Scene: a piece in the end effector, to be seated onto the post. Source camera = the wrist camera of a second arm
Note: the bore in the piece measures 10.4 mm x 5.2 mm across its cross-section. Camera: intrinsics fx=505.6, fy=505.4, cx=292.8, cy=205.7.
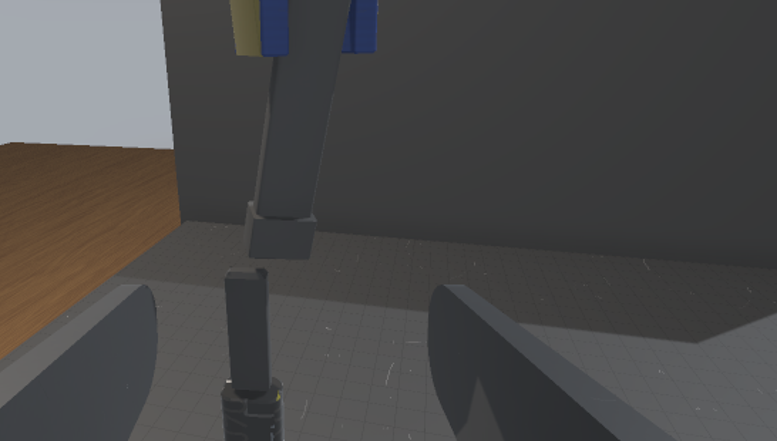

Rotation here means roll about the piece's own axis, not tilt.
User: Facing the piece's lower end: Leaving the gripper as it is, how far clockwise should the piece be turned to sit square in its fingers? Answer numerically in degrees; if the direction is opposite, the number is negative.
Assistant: 13
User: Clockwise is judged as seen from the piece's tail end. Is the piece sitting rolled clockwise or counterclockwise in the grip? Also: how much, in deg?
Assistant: clockwise, 13°
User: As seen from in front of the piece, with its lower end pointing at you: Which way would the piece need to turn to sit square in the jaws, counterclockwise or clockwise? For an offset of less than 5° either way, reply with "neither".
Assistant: clockwise
